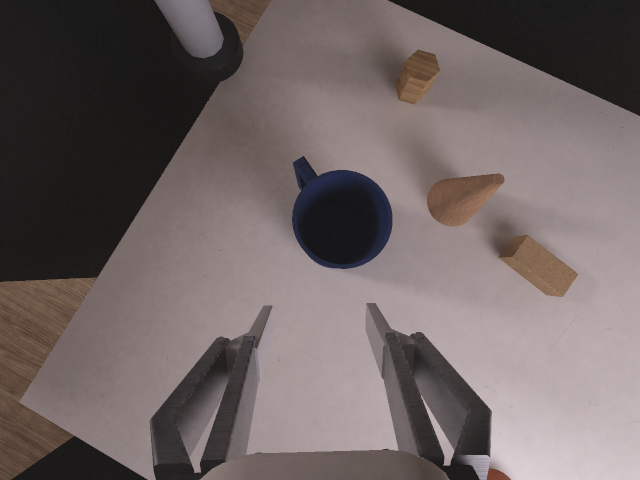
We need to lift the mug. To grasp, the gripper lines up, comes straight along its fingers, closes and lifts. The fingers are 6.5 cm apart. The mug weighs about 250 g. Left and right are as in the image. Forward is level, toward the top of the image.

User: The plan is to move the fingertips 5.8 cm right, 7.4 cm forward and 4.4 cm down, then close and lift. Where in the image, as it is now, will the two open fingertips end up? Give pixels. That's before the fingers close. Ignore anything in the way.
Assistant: [347, 225] and [417, 224]

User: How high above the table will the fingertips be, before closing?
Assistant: 7.4 cm

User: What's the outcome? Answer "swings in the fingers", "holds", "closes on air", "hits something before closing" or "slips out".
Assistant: holds
